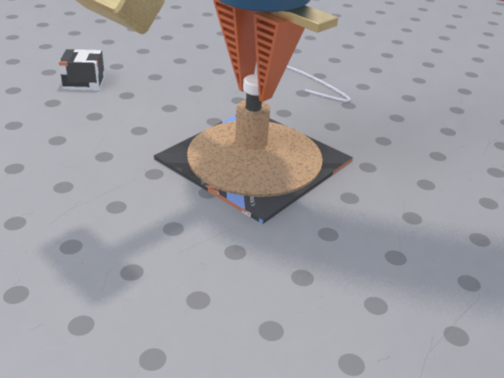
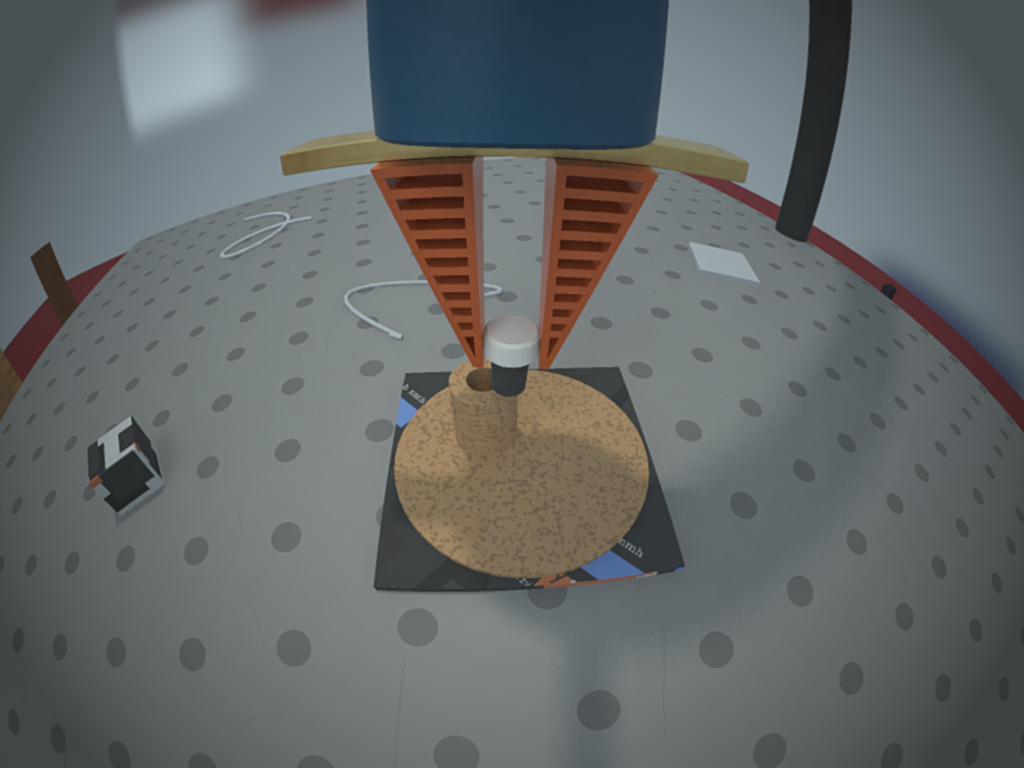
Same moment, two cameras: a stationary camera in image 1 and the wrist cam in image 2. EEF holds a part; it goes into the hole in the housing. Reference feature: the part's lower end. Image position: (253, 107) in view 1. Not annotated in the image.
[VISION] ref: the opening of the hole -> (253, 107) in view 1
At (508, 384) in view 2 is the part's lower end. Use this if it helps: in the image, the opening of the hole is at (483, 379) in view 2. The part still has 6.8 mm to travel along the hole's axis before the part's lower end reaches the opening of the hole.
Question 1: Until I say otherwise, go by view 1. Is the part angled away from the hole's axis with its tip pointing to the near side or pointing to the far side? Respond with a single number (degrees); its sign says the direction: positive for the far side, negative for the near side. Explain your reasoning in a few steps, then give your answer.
Tip at (253, 107)
20 mm back along its center line: (255, 83)
If it were straight, that would be at (254, 83)
The difference has a component of 0.4 px to the near side
At about 0.61 px/mm, that's 0.4 / 0.61 = 0.7 mm
Its top leans asin(0.7 / 20) = 2° that way, so its tip points to the far side
Answer: 2
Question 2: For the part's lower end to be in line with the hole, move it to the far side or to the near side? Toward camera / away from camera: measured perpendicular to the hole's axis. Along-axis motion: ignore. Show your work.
View 1: tip at (253, 107), hole at (253, 107)
View 2: tip at (508, 384), hole at (483, 379)
Let g be the gap along the axis, d the offset away from view 1's camera, and s the offset to the right in view 1
s ≈ -0.1 mm
In view 1 it looks -0.4 mm out along the axis: 0.88 g + 0.47 d = -0.4
In view 2 it looks 8.4 mm across the axis (right is positive): -0.62 d + 0.78 s = 8.4
Solving: g = 6.8 mm, d = -13.7 mm
Answer: far side
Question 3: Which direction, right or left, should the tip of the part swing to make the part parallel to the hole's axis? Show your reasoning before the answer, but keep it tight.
Tip at (253, 107)
20 mm back along its center line: (255, 83)
If it were straight, that would be at (254, 83)
The difference has a component of 0.8 px right
At about 1.39 px/mm, that's 0.8 / 1.39 = 0.6 mm
Its top leans asin(0.6 / 20) = 2° that way, so its tip points left
Answer: right
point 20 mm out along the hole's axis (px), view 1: (254, 83)
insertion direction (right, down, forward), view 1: [-0.05, 0.80, 0.59]
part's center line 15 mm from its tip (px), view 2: (510, 350)
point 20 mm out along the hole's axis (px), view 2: (481, 335)
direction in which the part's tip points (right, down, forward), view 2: [-0.06, 0.73, 0.68]
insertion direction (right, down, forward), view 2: [-0.01, 0.73, 0.68]
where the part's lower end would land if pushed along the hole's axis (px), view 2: (508, 398)
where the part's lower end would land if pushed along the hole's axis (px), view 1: (252, 115)
